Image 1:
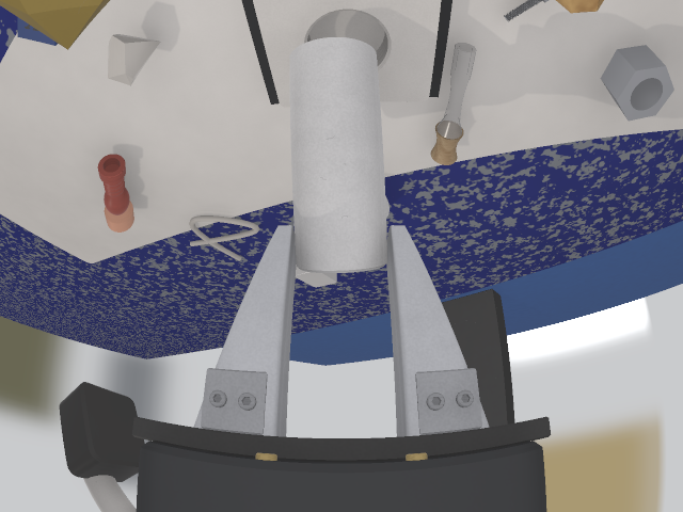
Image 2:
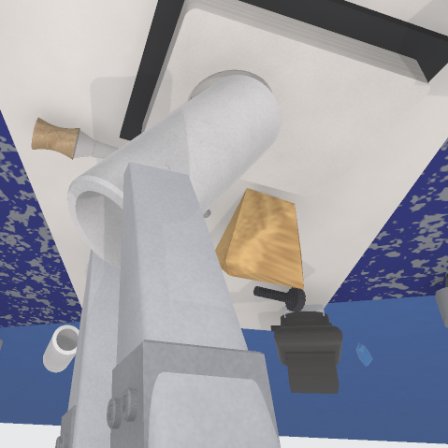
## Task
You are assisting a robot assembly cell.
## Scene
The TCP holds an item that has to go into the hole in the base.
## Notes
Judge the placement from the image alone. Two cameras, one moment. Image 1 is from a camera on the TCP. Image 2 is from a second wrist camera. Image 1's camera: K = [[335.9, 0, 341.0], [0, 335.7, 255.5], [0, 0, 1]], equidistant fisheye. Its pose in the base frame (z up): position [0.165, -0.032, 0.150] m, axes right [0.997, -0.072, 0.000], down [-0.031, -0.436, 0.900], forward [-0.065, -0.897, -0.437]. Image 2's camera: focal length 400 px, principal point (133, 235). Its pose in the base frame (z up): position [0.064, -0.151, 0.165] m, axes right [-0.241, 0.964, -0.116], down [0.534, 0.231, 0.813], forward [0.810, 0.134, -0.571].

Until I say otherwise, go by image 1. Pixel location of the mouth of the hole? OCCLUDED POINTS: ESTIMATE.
(347, 47)
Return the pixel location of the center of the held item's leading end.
(333, 57)
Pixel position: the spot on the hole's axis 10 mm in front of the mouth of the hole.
(347, 58)
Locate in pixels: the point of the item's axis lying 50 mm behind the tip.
(338, 184)
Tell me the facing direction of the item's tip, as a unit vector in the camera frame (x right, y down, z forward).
[-0.04, -0.99, -0.12]
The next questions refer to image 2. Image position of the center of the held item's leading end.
(240, 117)
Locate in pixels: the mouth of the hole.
(229, 108)
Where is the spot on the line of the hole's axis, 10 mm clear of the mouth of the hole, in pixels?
(229, 124)
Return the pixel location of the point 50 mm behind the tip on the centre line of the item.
(166, 178)
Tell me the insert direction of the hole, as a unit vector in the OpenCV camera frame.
[0.12, -0.81, 0.57]
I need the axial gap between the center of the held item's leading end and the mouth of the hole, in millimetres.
11.7 mm
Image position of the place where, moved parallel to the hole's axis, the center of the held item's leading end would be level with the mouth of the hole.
(239, 99)
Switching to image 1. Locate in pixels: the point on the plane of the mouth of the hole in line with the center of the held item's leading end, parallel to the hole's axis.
(333, 44)
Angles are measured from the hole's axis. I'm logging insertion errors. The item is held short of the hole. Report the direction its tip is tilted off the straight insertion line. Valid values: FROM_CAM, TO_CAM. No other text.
TO_CAM
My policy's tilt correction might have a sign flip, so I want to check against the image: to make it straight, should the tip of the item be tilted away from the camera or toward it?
The tip should be tilted away from the camera.
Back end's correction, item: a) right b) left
b
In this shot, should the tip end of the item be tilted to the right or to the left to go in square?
It should be tilted to the right.
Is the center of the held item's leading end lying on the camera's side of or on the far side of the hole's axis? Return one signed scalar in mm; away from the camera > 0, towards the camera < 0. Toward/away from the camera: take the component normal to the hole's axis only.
-1.4
